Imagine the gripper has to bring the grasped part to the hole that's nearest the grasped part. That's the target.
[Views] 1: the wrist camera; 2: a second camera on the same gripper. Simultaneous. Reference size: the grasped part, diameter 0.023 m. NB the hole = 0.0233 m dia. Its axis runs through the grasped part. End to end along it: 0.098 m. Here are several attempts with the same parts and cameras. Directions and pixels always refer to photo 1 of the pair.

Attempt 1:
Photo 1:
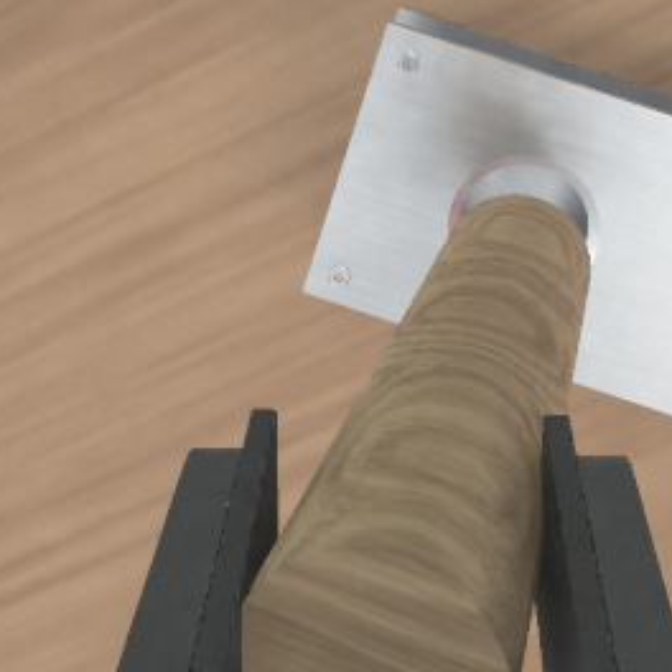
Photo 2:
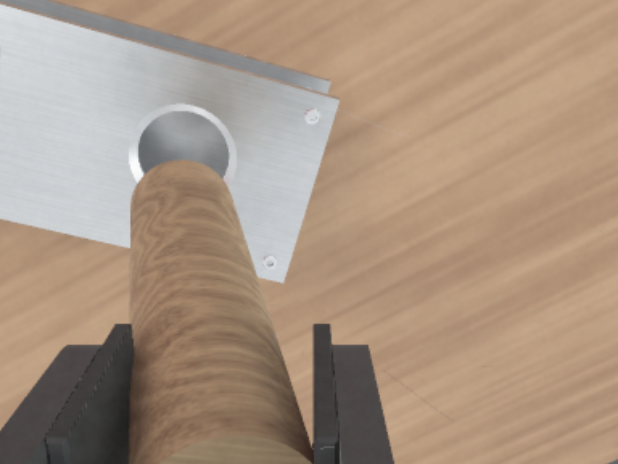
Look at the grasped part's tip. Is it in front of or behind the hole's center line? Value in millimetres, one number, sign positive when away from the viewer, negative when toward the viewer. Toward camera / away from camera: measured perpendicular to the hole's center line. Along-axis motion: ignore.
-3
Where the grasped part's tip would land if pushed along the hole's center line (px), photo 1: (517, 212)
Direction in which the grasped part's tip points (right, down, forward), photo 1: [0.19, -0.17, 0.97]
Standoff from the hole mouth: 28 mm

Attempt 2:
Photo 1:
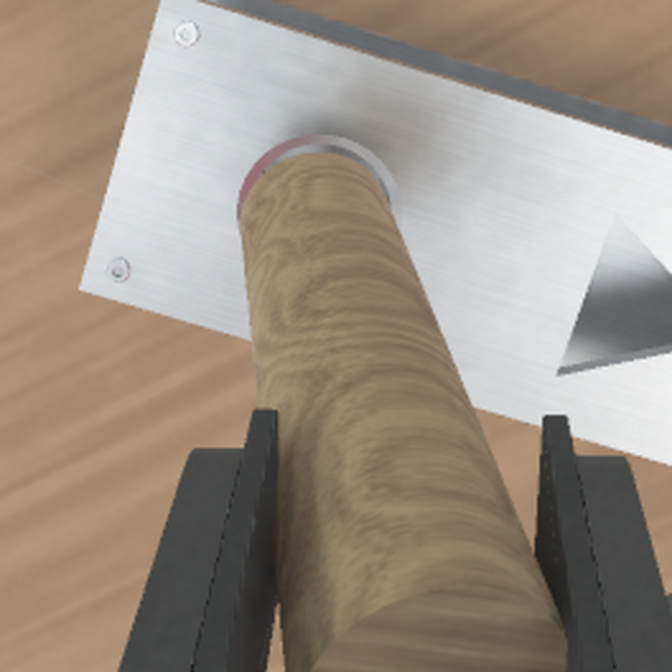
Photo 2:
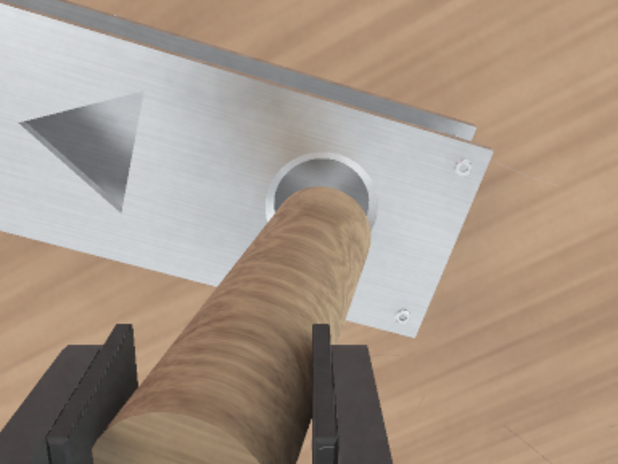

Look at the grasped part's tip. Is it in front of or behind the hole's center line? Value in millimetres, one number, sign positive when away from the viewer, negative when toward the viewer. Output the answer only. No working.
-2
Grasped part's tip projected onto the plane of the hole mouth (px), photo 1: (321, 200)
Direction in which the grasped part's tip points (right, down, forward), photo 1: [-0.19, -0.26, 0.95]
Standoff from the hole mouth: 11 mm

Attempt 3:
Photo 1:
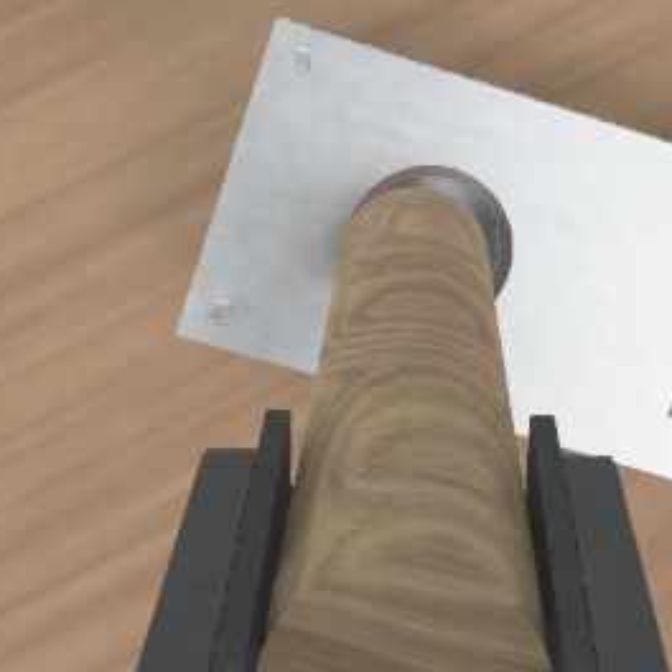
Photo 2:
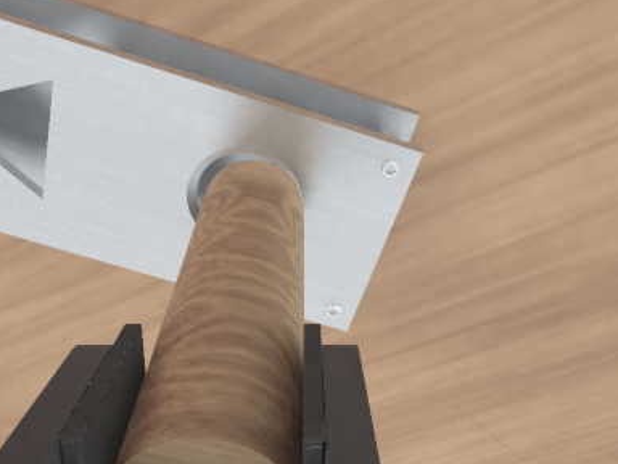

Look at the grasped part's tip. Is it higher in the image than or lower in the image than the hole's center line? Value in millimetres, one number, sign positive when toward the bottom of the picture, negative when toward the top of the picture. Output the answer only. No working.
0
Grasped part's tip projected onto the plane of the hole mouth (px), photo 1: (412, 252)
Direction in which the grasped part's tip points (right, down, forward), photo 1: [-0.01, -0.18, 0.98]
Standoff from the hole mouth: 4 mm

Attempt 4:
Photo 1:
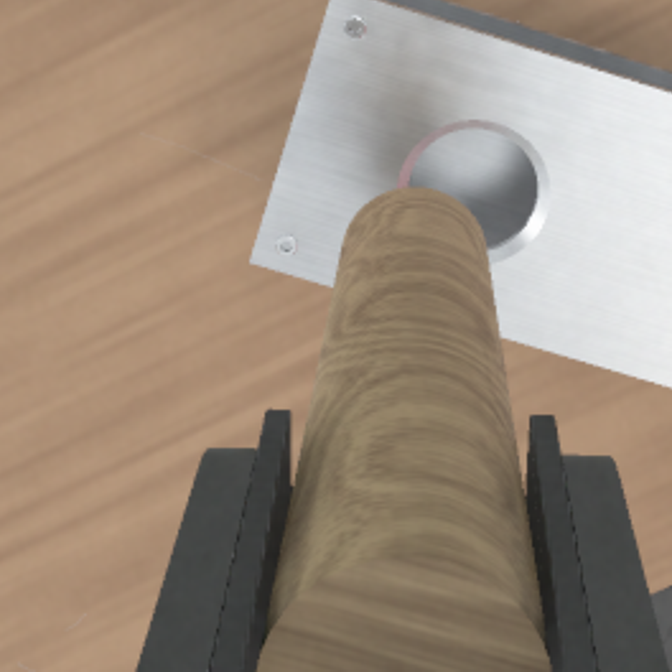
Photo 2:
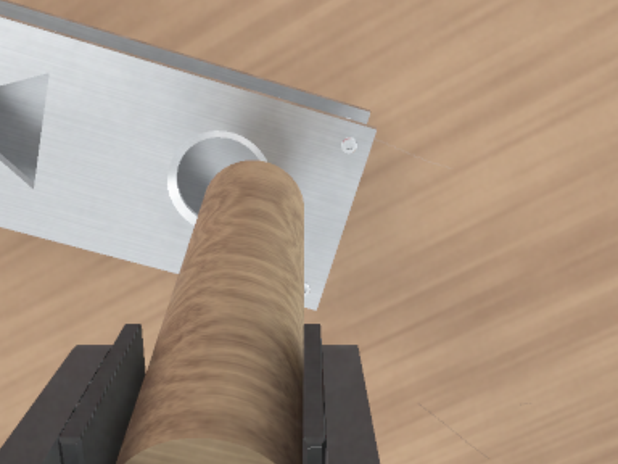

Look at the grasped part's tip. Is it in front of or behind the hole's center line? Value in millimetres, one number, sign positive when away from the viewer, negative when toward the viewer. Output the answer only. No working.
1
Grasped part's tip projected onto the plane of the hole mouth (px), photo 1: (415, 202)
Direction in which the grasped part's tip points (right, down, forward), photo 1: [-0.01, -0.18, 0.98]
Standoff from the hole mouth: 26 mm
